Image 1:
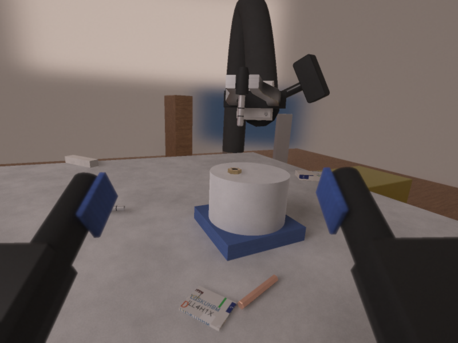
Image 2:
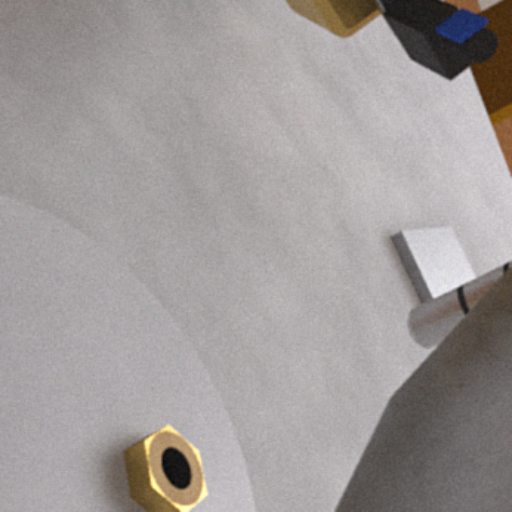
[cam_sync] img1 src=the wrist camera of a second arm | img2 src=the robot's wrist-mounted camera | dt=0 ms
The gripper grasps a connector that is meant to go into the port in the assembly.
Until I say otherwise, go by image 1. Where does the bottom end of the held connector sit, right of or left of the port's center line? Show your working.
Leading end at (240, 125), port at (234, 169)
Gap along the axis ≈ 44.3 mm
Pushed straight in, it lands at (237, 169)
Its miss has a component of 2.8 px right
Scale that way ≈ 0.97 px/mm
Offset = 2.8 / 0.97 = 2.9 mm
Final answer: right
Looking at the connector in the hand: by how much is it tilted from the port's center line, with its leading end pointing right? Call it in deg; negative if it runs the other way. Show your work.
Leading end at (240, 125)
50 mm back along its center line: (243, 72)
If it were straight, that would be at (243, 71)
The difference has a component of 0.2 px right
At about 1.07 px/mm, that's 0.2 / 1.07 = 0.2 mm
Its tail end leans asin(0.2 / 50) = 0° that way
Final answer: 0
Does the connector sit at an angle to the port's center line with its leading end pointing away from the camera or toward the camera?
toward
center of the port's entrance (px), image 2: (176, 468)
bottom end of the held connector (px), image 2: (415, 331)
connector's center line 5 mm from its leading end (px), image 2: (445, 317)
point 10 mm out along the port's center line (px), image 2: (231, 440)
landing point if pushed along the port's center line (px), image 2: (163, 460)
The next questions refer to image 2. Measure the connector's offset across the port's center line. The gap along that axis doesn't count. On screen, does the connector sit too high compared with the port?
Yes
